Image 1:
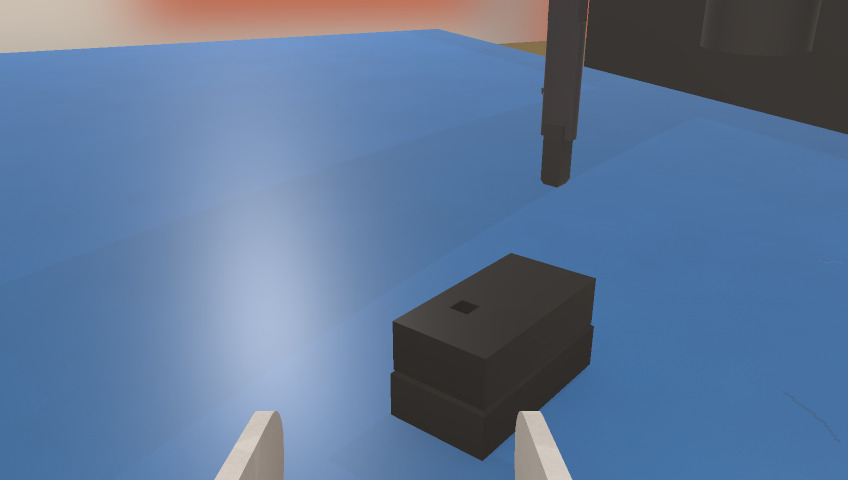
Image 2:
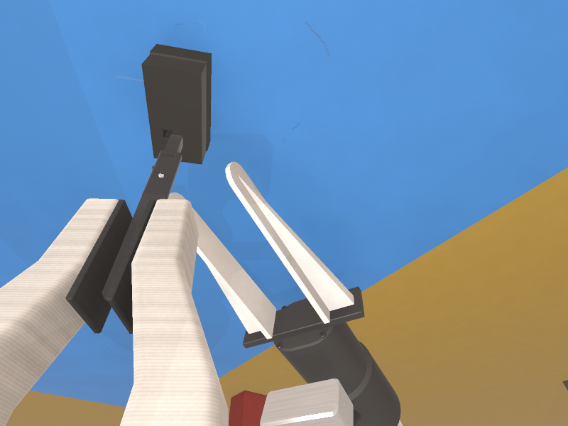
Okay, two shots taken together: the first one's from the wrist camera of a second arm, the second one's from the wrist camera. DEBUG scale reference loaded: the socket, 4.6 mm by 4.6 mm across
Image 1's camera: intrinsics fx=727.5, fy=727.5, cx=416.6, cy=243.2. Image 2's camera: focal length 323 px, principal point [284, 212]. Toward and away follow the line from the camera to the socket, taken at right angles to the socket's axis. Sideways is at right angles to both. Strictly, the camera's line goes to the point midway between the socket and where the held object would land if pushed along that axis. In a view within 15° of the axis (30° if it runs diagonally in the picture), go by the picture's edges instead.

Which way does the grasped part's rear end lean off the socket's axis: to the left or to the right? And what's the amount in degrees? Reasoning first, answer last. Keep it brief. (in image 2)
Tip at [177, 138]
30 mm back along its center line: [157, 191]
If it were straight, that would be at [155, 189]
The difference has a component of 2.8 px to the right
At about 3.4 px/mm, that's 2.8 / 3.4 = 0.8 mm
Its rear end leans asin(0.8 / 30) = 2° that way, so its tip points to the left
So: 2° right
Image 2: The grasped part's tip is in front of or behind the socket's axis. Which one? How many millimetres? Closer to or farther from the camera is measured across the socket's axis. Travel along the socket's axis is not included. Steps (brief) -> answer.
Image 2: tip at [177, 138], socket at [168, 134]
Image 1: tip at [554, 183], socket at [464, 306]
Let g be the gap along the axis, d the offset away from image 2's camera, and s the offset to the right in image 2
s ≈ 4.0 mm
In image 2 it looks -0.2 mm out along the axis: 0.58 g + 0.82 d - 0.02 s = -0.2
In image 1 it looks 26.2 mm out along the axis: 0.88 g - 0.24 d - 0.4 s = 26.2
Solving: g = 26.4 mm, d = -18.9 mm
So: 18.9 mm in front
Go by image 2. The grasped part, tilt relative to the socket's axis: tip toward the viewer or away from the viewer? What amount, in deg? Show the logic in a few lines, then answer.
If it were straight, the grasped part would be seen about 35° from end-on
It's seen about 36° from end-on
Its rear end leans 36 - 35 = 1° away from the viewer, so its tip points toward the viewer
So: 1° toward
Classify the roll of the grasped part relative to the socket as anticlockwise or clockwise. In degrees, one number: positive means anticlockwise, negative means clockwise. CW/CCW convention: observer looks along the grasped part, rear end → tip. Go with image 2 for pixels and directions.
-2
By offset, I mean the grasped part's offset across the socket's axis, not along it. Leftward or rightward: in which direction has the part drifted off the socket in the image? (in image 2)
Rightward
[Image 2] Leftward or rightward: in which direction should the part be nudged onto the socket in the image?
Leftward
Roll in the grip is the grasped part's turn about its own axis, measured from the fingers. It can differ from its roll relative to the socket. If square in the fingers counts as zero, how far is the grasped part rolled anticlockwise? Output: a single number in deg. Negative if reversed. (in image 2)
-10
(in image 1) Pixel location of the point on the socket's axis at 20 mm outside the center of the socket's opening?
[466, 220]
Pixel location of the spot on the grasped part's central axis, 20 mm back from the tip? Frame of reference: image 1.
[561, 88]
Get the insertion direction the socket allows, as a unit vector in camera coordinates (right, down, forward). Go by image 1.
[0.00, 0.92, 0.39]
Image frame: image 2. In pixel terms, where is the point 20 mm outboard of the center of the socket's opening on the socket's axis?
[156, 159]
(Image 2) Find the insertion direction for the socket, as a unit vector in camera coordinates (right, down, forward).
[0.00, -0.69, 0.72]
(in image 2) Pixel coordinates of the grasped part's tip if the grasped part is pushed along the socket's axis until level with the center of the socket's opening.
[191, 107]
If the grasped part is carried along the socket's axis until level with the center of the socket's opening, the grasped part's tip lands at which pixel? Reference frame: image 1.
[546, 295]
